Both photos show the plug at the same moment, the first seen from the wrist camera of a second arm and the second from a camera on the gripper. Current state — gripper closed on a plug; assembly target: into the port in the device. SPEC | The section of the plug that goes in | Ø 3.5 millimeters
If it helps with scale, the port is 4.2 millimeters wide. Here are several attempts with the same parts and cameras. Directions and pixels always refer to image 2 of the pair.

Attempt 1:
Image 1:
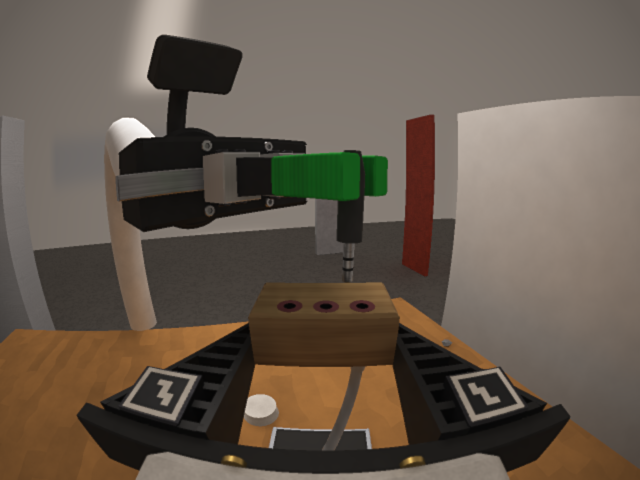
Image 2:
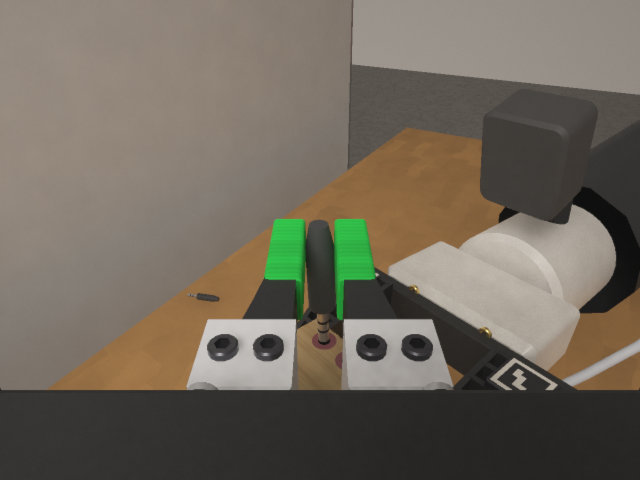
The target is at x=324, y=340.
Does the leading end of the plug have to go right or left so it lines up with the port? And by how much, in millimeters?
0.1 mm right
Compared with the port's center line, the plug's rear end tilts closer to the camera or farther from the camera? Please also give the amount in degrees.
0.1 degrees farther
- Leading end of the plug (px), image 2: x=323, y=339

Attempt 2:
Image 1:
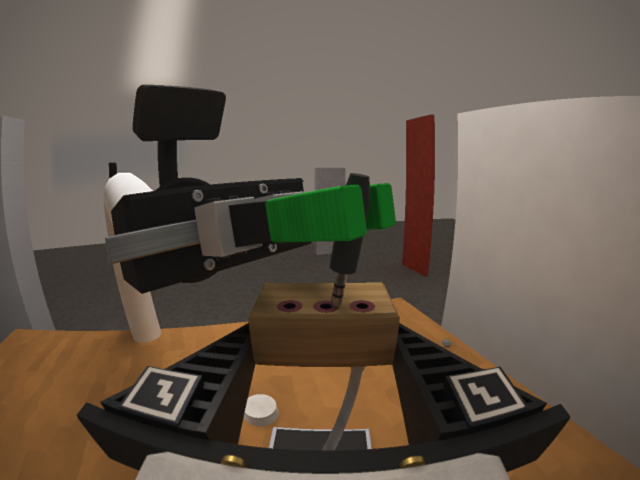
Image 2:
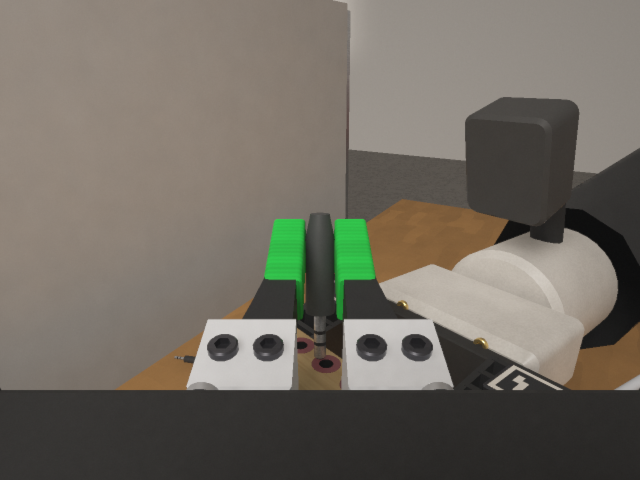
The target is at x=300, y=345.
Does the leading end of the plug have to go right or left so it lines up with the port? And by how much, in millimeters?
5.7 mm left
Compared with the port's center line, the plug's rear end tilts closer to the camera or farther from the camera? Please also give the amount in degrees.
10.7 degrees farther
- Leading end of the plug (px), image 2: x=320, y=357
